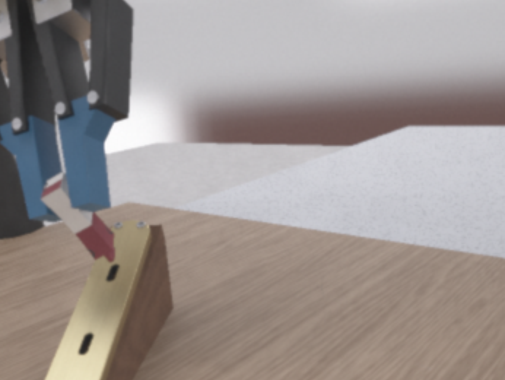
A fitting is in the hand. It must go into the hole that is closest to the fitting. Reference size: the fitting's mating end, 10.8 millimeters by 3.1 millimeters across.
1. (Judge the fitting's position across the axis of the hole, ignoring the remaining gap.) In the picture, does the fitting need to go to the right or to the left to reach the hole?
It needs to go to the left.

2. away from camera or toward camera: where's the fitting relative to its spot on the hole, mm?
toward camera, 3.1 mm

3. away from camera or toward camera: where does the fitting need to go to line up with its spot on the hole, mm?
away from camera, 3.1 mm

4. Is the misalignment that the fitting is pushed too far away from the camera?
No

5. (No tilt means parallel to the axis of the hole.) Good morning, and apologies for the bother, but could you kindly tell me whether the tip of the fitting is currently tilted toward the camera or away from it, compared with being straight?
Toward

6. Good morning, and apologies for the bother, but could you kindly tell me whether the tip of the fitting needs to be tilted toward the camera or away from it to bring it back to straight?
Away

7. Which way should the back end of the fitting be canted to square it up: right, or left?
It should be canted right.

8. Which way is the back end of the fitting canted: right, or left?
It's canted left.

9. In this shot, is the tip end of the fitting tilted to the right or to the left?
It's tilted to the right.

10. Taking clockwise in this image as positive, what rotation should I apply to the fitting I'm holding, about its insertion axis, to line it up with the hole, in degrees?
+14.4°

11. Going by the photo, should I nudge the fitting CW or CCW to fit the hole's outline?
Nudge it 14.4° CW.

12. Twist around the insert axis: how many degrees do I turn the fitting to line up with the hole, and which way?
14.4°, clockwise

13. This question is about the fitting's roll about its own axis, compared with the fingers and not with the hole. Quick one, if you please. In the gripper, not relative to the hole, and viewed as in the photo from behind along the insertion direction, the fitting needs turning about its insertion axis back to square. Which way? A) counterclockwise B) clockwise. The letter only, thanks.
B

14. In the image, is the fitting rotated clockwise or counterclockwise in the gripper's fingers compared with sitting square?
counterclockwise

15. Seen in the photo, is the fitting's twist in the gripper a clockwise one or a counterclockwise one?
It's a counterclockwise twist.
